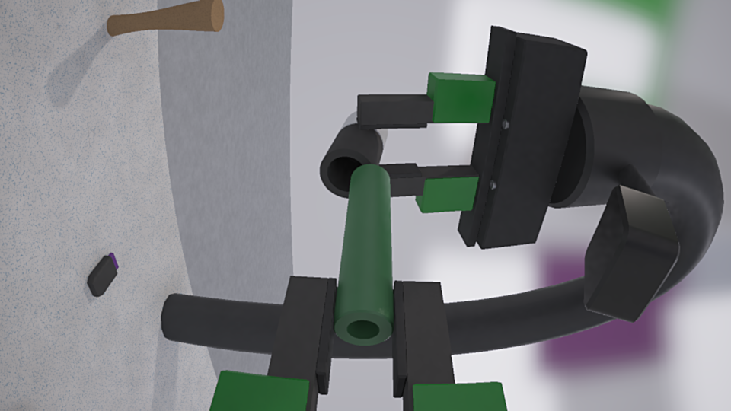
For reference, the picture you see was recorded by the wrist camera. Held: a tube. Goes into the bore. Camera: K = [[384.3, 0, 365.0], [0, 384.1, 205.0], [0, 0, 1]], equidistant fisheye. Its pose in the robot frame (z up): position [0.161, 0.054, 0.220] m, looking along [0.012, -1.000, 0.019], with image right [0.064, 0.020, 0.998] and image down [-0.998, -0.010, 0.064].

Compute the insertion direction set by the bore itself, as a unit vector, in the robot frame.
[0.56, -0.82, 0.14]
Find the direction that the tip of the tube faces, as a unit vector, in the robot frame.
[0.59, -0.81, 0.01]
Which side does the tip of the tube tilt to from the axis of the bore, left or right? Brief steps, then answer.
Tip at (370, 181)
50 mm back along its center line: (366, 265)
If it were straight, that would be at (346, 260)
The difference has a component of 21.1 px right
At about 3.2 px/mm, that's 21.1 / 3.2 = 6.6 mm
Its rear end leans asin(6.6 / 50) = 8° that way, so its tip points left
=> Left
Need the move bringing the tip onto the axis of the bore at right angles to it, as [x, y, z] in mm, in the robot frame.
[1.7, -0.7, -10.2]
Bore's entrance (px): (346, 174)
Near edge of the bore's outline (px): (352, 157)
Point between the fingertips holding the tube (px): (364, 291)
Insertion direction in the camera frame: [0.16, -0.54, 0.82]
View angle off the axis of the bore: 31°
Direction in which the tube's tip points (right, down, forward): [0.04, -0.58, 0.81]
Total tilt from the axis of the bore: 8°
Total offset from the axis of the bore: 10.4 mm
